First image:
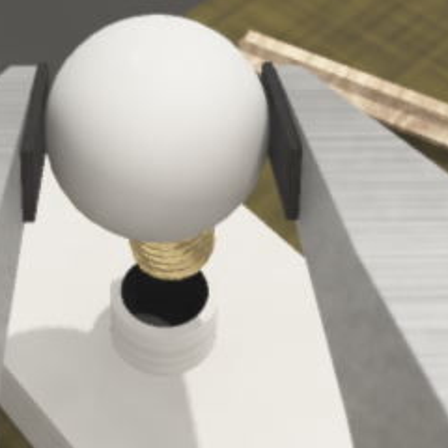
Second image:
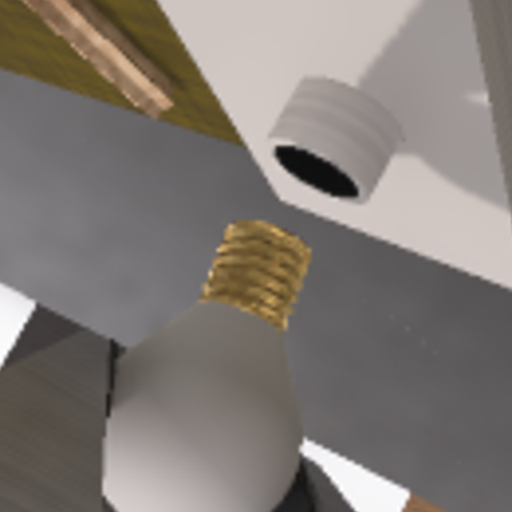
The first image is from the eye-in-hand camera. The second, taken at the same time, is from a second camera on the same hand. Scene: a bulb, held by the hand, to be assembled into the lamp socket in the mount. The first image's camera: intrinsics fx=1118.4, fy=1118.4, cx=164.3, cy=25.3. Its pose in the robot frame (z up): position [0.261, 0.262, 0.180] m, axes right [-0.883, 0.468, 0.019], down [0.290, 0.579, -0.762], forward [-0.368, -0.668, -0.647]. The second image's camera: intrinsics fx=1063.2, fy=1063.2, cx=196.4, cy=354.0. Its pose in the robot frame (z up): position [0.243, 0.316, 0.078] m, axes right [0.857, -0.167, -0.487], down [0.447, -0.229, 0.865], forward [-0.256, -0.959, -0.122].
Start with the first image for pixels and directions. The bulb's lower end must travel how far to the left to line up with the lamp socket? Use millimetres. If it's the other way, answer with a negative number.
1.0

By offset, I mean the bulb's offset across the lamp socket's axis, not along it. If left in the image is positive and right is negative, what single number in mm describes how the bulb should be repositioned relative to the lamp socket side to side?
+1.0 mm

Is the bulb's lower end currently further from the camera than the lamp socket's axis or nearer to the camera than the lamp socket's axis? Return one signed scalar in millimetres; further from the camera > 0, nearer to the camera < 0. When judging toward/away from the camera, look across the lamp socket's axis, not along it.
-0.3

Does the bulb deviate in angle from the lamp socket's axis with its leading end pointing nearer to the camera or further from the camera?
Further

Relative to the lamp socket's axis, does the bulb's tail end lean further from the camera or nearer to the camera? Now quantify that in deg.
Nearer, 10°

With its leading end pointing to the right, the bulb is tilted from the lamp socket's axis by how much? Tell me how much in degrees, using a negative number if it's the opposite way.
5

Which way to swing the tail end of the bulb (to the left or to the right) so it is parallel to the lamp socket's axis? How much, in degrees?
Right, 5°
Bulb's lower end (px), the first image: (172, 242)
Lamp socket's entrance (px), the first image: (164, 289)
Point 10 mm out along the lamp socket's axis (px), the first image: (166, 252)
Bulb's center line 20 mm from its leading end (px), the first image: (163, 174)
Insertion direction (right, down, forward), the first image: [-0.02, 0.76, 0.65]
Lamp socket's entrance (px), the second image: (315, 172)
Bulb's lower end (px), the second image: (270, 241)
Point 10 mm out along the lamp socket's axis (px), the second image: (284, 228)
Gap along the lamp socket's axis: 13.0 mm
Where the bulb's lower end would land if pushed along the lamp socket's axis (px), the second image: (311, 169)
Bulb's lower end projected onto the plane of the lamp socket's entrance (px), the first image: (170, 291)

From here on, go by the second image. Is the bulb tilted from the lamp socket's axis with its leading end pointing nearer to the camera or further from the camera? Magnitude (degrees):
Further, 9°

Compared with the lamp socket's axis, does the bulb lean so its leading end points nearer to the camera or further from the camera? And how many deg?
Further, 9°
